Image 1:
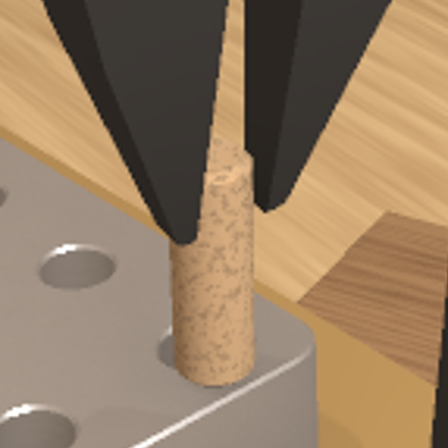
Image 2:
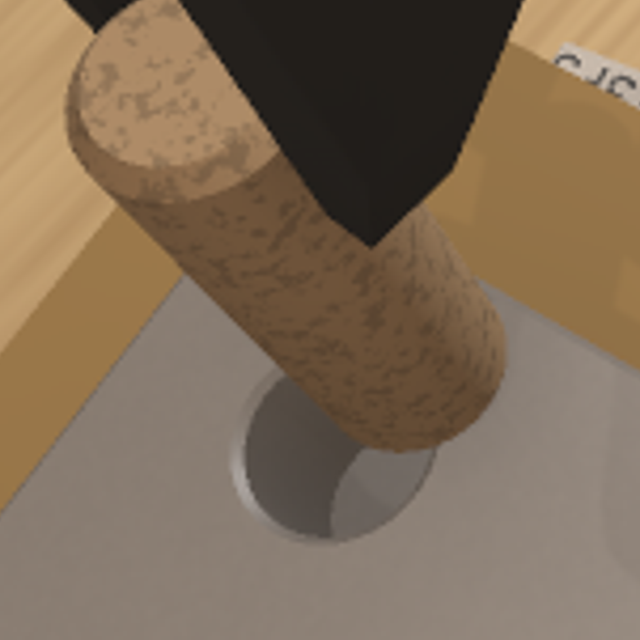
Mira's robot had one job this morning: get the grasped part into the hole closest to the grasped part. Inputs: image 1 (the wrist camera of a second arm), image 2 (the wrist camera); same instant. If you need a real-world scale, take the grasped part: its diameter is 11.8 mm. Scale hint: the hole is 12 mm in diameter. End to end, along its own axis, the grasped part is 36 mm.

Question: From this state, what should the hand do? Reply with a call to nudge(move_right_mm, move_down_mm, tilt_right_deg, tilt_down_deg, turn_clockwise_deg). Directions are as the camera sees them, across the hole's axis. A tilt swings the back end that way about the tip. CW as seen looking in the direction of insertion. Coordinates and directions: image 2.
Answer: nudge(-5.0, 4.3, -1, 2, 0)
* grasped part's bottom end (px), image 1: (214, 367)
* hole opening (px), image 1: (198, 345)
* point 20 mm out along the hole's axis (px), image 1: (190, 232)
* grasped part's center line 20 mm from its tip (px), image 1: (211, 254)
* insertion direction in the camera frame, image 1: [0.07, 0.80, 0.59]
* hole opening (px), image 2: (335, 438)
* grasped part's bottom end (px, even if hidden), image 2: (418, 367)
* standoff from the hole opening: 0.3 mm
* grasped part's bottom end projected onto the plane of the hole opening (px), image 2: (420, 369)
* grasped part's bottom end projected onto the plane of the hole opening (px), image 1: (214, 369)
